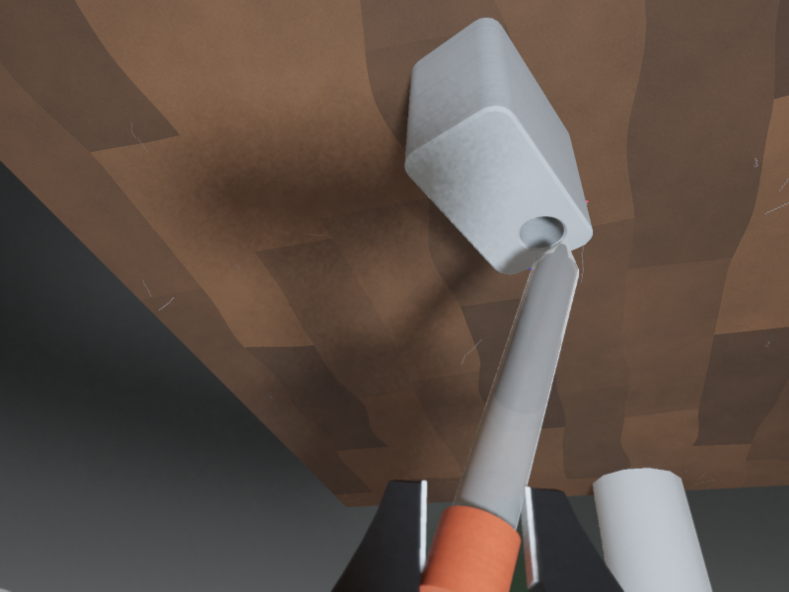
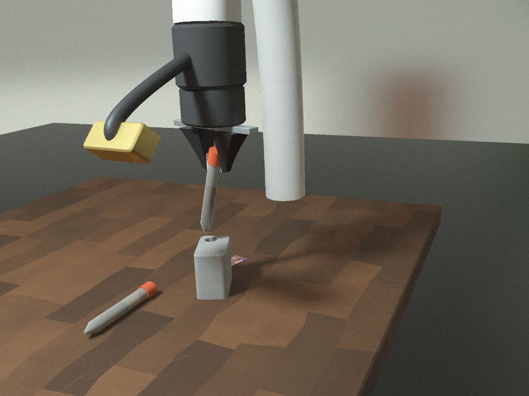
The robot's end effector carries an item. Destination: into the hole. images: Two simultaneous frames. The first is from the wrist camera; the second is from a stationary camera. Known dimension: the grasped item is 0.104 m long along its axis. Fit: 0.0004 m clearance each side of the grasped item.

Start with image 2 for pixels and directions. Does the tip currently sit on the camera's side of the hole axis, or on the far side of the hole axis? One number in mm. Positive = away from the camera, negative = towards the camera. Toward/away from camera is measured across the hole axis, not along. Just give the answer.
-0.3

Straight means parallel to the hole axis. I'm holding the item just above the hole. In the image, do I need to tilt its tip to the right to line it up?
Yes

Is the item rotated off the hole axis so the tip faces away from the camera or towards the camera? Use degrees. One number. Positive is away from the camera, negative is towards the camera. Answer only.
16.5

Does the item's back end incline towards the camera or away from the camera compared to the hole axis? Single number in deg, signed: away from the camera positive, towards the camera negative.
-16.5
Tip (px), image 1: (562, 245)
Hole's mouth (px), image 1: (541, 234)
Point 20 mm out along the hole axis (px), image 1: (549, 282)
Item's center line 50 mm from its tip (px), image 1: (525, 373)
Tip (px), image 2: (205, 231)
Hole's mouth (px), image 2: (211, 239)
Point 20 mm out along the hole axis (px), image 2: (210, 222)
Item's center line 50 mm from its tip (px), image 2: (210, 194)
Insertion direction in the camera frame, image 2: [0.03, 0.96, 0.29]
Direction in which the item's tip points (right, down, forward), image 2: [-0.17, 0.84, 0.52]
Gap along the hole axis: 9.5 mm
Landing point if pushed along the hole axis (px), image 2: (205, 239)
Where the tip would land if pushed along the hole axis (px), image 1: (558, 223)

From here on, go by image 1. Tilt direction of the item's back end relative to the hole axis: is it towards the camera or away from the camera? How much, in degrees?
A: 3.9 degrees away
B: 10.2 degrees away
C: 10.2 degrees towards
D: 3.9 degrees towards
C

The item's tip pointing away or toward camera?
away

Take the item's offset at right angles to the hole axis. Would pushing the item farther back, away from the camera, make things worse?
No

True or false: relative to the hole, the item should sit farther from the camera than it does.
True
